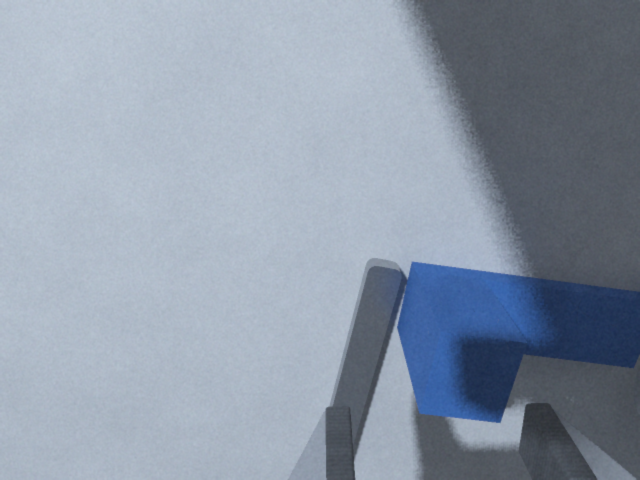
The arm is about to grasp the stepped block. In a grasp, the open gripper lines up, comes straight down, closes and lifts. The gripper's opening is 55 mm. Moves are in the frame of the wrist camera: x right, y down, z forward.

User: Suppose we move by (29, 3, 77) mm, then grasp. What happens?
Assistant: It's held firmly, and lifts cleanly.

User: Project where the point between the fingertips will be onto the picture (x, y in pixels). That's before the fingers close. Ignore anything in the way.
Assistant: (458, 374)

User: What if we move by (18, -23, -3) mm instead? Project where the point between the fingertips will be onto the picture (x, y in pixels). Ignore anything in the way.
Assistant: (494, 360)

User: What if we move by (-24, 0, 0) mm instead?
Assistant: (359, 429)

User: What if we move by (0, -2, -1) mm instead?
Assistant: (435, 424)

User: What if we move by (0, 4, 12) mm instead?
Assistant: (427, 426)

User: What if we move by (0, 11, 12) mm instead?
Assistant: (427, 448)

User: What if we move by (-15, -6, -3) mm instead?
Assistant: (389, 414)

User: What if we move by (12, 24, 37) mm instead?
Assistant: (443, 453)

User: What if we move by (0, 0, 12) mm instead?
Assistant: (427, 415)
